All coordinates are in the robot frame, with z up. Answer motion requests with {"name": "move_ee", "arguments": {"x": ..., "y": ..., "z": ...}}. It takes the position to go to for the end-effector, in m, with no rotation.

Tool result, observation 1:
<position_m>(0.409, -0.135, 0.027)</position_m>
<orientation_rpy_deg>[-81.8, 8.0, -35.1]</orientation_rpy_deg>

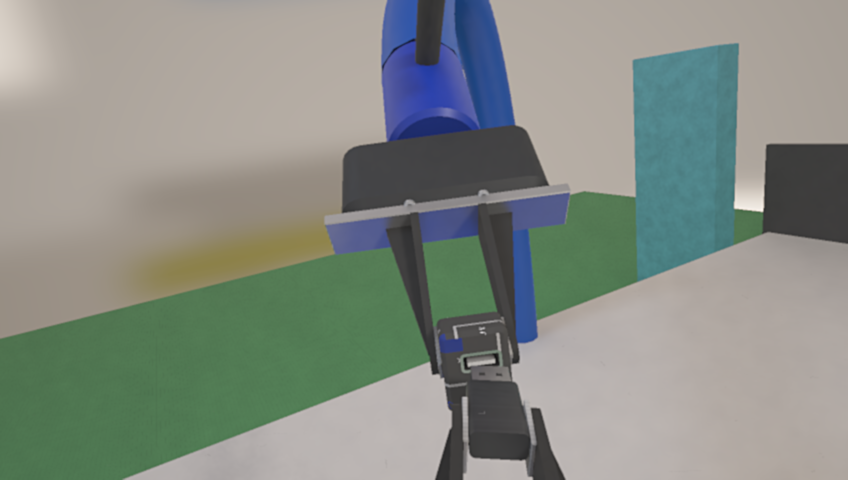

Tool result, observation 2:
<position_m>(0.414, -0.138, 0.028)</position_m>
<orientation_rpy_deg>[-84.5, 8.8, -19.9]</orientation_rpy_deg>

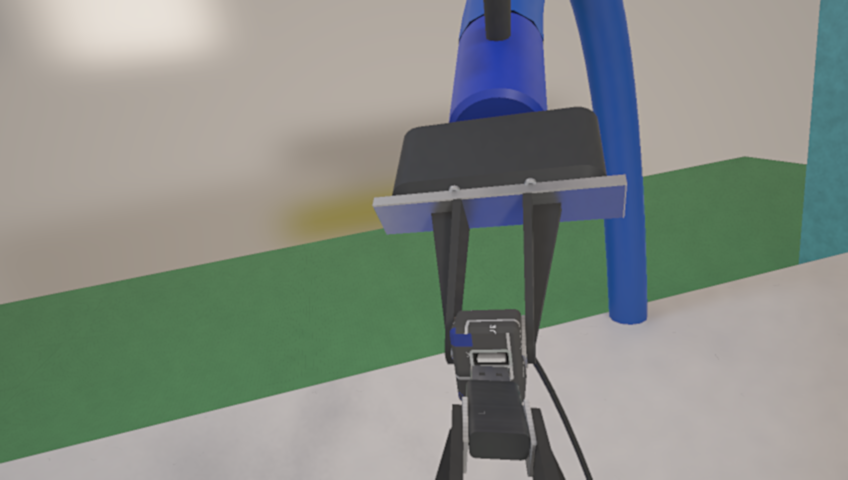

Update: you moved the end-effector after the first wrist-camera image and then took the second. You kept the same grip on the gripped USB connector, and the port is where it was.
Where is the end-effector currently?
(0.414, -0.138, 0.028)

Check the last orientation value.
[-84.5, 8.8, -19.9]

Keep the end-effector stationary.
{"name": "move_ee", "arguments": {"x": 0.414, "y": -0.138, "z": 0.028}}

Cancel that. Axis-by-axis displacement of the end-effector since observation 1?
(0.005, -0.003, 0.001)
